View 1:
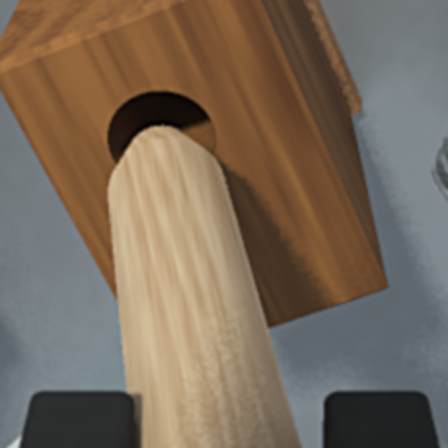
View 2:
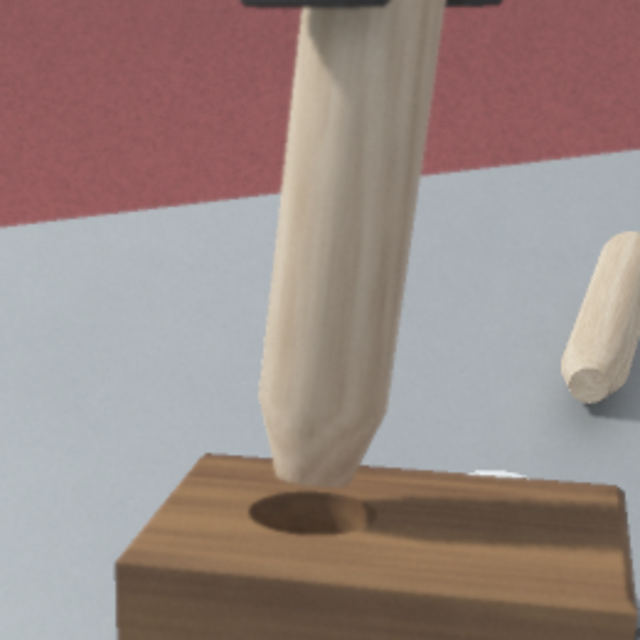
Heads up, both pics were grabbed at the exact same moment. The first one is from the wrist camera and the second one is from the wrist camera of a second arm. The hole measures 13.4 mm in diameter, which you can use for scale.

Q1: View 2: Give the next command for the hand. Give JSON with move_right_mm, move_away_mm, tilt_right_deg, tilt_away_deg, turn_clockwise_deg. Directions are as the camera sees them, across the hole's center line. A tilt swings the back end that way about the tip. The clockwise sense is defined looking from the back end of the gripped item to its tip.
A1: {"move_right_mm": 0.0, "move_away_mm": -0.1, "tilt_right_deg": -5, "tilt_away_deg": -8, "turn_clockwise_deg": 0}
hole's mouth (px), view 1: (161, 139)
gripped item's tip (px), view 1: (159, 154)
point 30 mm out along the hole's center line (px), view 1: (141, 295)
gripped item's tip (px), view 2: (313, 479)
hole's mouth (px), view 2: (312, 512)
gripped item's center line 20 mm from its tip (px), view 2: (338, 282)
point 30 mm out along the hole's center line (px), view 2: (322, 217)
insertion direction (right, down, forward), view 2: [0.00, 0.92, 0.40]
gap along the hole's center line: 3.7 mm
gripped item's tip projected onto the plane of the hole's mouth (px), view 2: (312, 512)
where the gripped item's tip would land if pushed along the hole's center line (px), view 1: (161, 139)

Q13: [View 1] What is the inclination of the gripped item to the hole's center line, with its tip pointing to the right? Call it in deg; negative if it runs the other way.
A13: -9
